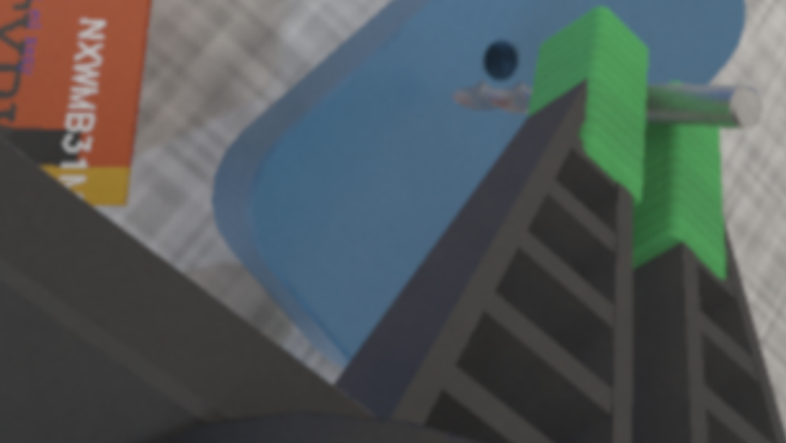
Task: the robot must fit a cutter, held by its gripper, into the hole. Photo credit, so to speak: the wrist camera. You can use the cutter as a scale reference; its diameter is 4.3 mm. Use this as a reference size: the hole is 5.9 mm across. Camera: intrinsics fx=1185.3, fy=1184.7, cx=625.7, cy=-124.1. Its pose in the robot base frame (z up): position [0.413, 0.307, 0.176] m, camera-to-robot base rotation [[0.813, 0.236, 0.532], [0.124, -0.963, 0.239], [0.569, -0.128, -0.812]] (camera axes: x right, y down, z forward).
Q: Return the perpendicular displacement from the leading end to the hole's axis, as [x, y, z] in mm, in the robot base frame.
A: [9.5, 6.2, 0.0]
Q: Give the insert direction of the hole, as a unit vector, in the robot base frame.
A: [0.00, 0.00, -1.00]
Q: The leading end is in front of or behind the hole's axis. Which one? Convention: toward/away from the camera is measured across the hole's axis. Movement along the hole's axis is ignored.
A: in front
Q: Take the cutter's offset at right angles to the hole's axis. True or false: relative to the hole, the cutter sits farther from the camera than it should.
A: False
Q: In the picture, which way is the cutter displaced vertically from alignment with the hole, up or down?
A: Down
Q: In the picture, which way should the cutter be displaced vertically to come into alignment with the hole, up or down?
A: Up
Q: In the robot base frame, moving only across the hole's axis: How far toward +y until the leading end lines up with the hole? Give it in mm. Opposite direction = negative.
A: 6
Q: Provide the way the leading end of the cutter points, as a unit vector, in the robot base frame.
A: [0.00, 0.00, -1.00]
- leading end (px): [465, 94]
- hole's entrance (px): [502, 60]
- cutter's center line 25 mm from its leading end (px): [559, 98]
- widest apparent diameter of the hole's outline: 40 px
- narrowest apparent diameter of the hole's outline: 34 px
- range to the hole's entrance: 18.1 cm
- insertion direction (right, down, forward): [-0.57, 0.13, 0.81]
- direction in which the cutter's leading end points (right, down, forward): [-0.57, 0.13, 0.81]
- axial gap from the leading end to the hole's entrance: 8 mm
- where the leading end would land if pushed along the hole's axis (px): [438, 93]
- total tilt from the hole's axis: 0°
